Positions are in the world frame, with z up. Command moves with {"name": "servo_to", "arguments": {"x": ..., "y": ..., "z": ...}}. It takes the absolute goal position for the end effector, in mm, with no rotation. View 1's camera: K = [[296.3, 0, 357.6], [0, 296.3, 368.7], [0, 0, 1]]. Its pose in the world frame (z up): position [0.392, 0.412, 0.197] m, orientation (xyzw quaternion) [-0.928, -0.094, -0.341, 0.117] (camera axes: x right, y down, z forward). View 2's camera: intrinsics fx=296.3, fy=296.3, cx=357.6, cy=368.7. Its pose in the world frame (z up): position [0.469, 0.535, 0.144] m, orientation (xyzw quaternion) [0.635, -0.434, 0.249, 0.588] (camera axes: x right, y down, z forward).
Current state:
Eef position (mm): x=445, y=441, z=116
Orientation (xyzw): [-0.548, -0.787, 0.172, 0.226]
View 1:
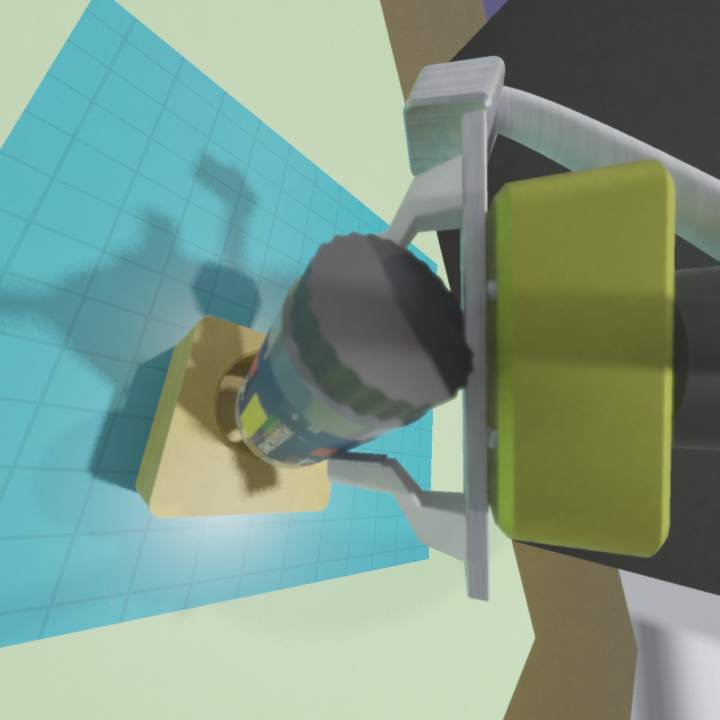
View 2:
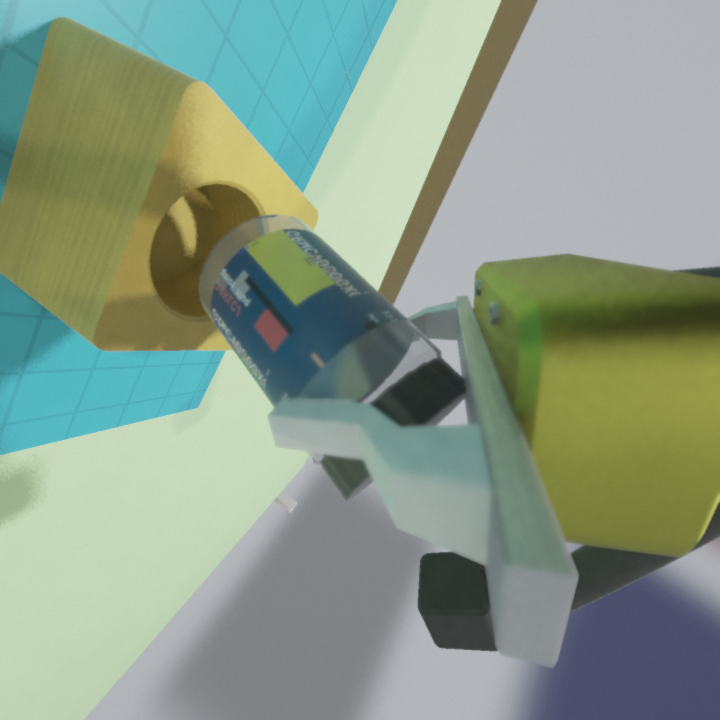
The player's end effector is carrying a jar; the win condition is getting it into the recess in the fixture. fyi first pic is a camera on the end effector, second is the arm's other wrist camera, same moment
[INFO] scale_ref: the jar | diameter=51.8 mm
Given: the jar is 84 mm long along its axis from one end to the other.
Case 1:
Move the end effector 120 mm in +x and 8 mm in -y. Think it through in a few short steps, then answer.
Now at x=445, y=441, z=116
Move by x=120, y=-8, z=0
x: 445 + 120 = 565
y: 441 - 8 = 433
z: 116 + 0 = 116
So: {"name": "servo_to", "arguments": {"x": 565, "y": 433, "z": 116}}

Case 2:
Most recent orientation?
[-0.548, -0.787, 0.172, 0.226]
